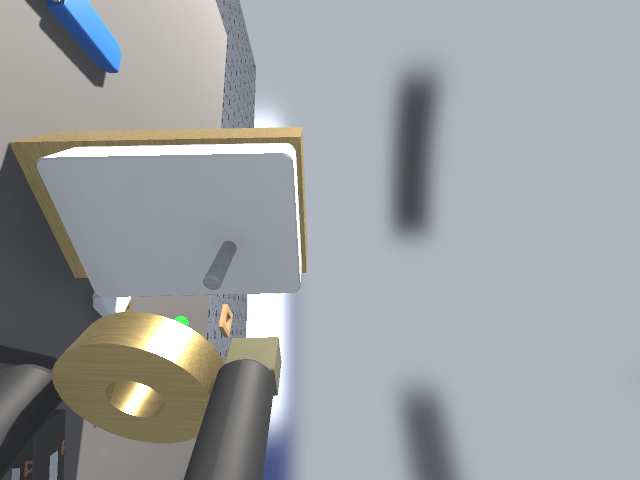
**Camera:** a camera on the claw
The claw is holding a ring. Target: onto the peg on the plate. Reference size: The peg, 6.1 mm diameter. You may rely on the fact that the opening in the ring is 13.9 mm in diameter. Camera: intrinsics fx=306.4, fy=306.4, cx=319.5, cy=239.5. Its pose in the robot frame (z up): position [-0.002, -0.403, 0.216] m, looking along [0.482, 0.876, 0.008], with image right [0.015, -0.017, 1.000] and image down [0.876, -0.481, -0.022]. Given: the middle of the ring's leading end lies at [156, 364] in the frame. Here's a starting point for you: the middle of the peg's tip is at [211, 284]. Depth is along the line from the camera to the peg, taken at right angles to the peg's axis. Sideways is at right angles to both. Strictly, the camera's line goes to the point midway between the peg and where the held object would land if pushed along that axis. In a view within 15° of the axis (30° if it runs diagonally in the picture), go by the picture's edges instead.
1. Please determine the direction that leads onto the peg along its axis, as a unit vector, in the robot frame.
[0.00, 1.00, 0.00]
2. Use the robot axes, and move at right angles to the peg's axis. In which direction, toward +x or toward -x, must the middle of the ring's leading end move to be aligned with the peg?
-x
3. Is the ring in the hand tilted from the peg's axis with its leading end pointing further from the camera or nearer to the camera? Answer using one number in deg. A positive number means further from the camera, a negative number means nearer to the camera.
-3
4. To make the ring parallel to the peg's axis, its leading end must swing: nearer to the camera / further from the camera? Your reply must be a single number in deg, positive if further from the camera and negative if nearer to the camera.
3
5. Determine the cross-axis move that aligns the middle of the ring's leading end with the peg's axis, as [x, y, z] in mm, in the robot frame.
[-4.0, 0.0, 6.4]
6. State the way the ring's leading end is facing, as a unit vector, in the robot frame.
[-0.01, 1.00, 0.07]
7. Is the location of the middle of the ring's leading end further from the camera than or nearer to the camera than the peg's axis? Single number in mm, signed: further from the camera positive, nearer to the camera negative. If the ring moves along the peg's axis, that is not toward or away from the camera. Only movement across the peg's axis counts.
6.7
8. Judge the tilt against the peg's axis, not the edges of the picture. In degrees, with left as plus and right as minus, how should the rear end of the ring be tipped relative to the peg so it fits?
-3°
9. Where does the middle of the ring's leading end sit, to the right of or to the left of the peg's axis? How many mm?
3.4 mm left
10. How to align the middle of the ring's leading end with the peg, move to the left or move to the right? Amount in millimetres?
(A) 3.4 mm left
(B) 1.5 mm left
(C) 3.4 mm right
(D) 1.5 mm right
C
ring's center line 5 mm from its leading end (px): [146, 381]
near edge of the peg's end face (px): [213, 279]
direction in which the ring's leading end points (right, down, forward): [0.06, -0.49, 0.87]
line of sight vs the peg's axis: 41°
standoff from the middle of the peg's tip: 29.2 mm
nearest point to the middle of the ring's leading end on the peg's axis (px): [177, 353]
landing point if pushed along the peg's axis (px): [194, 293]
